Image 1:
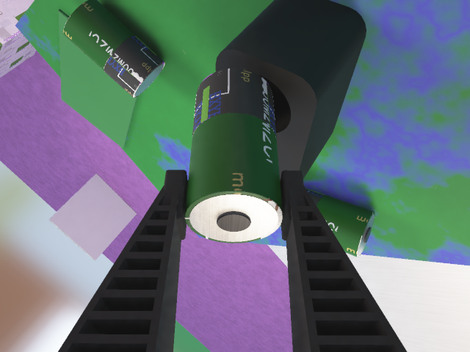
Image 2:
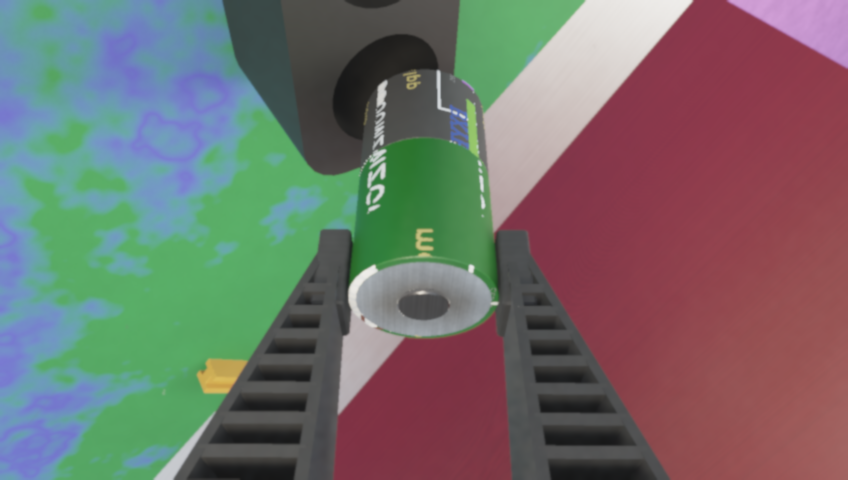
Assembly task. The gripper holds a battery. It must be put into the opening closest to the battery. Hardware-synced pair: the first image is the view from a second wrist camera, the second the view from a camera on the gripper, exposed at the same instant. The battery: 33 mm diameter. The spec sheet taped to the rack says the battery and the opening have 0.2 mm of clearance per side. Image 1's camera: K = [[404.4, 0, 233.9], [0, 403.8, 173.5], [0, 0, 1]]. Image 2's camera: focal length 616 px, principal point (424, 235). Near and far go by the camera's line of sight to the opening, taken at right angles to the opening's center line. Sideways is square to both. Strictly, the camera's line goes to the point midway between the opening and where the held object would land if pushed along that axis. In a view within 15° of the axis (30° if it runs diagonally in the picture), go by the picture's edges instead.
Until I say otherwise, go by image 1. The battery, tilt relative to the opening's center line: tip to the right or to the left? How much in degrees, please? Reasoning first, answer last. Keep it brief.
Tip at (234, 99)
50 mm back along its center line: (233, 193)
If it were straight, that would be at (163, 179)
The difference has a component of 62.1 px to the right
At about 2.78 px/mm, that's 62.1 / 2.78 = 22.3 mm
Its tail end leans asin(22.3 / 50) = 26° that way, so its tip points to the left
Answer: Left, 26°
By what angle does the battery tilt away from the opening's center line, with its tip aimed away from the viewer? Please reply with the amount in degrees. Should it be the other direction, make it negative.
17
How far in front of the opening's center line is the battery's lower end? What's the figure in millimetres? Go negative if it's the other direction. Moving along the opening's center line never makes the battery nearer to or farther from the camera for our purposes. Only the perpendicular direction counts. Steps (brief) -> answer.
Image 1: tip at (234, 99), opening at (257, 104)
Image 2: tip at (424, 117), opening at (387, 90)
Let g be the gap along the axis, d the offset away from image 1's camera, and s the offset to the right in image 1
s ≈ -9.1 mm
In image 1 it looks 4.6 mm out along the axis: 0.76 g + 0.65 d + 0.02 s = 4.6
In image 2 it looks 12.4 mm out along the axis: 0.7 g - 0.37 d - 0.62 s = 12.4
Solving: g = 8.4 mm, d = -2.4 mm
Answer: 2.4
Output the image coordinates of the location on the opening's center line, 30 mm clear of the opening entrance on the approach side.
(221, 147)
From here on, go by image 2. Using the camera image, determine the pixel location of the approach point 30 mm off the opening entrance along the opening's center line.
(445, 153)
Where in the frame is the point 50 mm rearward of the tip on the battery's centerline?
(423, 261)
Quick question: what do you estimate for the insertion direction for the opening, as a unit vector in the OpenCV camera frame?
[-0.52, -0.65, 0.55]
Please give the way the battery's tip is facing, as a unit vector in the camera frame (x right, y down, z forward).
[0.00, -0.78, 0.62]
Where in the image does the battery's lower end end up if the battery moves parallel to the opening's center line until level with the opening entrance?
(409, 101)
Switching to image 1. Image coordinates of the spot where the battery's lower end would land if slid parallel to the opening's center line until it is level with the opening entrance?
(244, 88)
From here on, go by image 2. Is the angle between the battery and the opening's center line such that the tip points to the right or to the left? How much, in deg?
Right, 27°
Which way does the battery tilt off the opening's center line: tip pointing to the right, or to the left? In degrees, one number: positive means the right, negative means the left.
27
